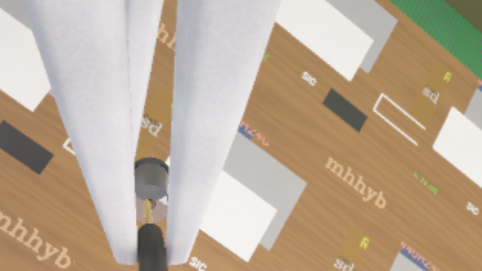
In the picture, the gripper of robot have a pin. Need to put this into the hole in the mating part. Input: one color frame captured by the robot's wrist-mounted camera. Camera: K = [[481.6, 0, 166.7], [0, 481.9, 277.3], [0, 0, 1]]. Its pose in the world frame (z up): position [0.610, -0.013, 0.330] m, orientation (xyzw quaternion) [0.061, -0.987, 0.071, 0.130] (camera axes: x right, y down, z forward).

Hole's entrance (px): [149, 204]
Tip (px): [146, 199]
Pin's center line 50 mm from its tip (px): [152, 265]
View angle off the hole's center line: 28°
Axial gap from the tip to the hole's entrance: 0.2 mm
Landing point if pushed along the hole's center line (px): [146, 198]
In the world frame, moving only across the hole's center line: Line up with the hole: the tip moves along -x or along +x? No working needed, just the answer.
-x
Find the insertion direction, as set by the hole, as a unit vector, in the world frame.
[-0.10, -0.70, -0.70]
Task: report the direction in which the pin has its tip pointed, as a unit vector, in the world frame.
[-0.06, -0.64, -0.76]
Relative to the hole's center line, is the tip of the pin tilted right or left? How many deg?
Left, 3°
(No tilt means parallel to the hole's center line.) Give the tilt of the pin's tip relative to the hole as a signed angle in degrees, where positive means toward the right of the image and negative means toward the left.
-3°
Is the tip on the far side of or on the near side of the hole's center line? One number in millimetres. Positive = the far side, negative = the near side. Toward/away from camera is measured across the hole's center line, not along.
-2.5
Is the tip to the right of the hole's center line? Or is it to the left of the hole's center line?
Left
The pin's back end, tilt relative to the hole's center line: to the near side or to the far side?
Near side
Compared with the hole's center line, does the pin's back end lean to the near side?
Yes
